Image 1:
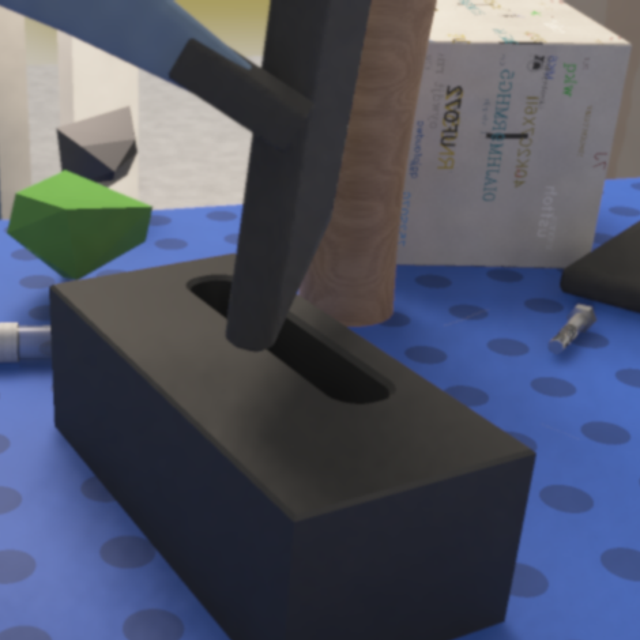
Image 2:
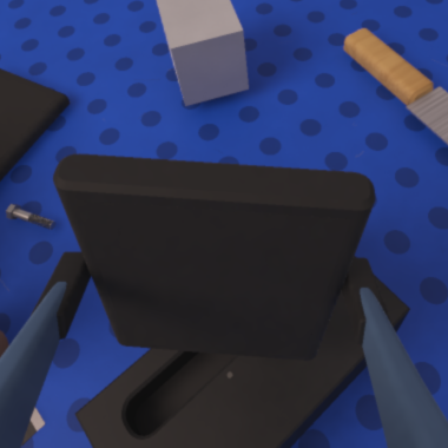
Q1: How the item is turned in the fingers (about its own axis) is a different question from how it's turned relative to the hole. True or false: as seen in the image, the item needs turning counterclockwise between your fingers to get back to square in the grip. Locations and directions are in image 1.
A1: True
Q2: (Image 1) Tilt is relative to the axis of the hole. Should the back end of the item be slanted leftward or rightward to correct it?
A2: It should be slanted leftward.
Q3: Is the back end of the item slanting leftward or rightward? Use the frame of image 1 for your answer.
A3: It slants rightward.
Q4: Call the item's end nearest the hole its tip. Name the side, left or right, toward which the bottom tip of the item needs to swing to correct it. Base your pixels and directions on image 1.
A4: right
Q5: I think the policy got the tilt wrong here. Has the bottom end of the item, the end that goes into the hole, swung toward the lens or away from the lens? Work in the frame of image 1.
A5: away
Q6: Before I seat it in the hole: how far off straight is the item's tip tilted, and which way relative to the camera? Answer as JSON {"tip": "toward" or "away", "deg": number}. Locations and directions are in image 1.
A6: {"tip": "away", "deg": 7}
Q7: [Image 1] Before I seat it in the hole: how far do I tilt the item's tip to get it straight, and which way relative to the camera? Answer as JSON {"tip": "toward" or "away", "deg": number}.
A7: {"tip": "toward", "deg": 7}
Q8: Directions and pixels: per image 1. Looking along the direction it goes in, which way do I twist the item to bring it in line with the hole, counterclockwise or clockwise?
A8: Twist it 44° counterclockwise.
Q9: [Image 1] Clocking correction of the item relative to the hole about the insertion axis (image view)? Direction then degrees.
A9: CCW 44 deg
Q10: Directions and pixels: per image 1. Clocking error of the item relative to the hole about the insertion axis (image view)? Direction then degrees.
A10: CW 44 deg
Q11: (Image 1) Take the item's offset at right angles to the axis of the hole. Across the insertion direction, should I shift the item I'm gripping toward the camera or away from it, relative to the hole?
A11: I should shift it away from the camera.
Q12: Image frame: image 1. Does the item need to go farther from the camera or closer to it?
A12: Farther from the camera, by 3.8 mm.
